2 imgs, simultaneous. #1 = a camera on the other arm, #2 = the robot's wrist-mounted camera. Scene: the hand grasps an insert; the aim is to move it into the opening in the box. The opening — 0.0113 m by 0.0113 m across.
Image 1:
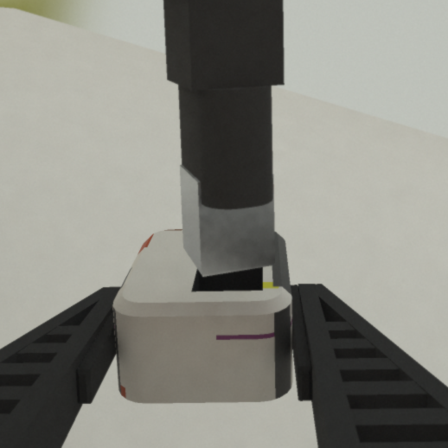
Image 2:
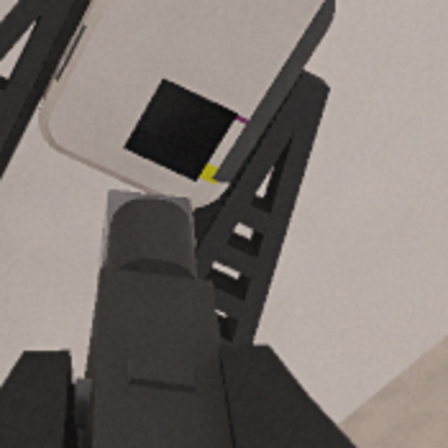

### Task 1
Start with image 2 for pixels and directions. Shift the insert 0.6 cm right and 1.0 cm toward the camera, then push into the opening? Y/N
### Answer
No. Twist the insert 20 deg clockwise, as seen from its tail end. Then make that move, and push it straight in.
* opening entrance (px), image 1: (228, 276)
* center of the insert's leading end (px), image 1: (227, 258)
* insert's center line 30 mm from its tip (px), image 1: (221, 51)
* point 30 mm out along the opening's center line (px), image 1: (223, 97)
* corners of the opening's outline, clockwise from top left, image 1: (198, 263), (262, 262), (263, 290), (191, 291)
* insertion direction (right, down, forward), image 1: [0.02, 0.98, 0.19]
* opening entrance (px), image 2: (179, 131)
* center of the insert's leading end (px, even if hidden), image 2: (143, 227)
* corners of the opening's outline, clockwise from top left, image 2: (162, 77), (239, 113), (196, 182), (122, 148)
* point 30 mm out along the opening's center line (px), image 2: (191, 234)
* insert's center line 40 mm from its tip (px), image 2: (148, 406)
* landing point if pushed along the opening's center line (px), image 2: (142, 201)
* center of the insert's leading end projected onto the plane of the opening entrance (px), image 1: (229, 308)
